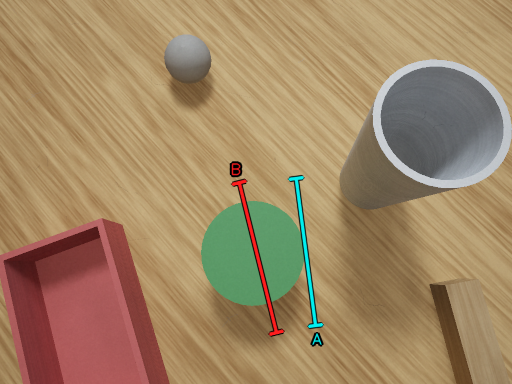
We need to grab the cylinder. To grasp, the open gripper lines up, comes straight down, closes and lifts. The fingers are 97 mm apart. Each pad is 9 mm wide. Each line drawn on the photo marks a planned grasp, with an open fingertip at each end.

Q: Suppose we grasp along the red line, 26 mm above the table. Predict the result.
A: It's held firmly, and lifts cleanly.
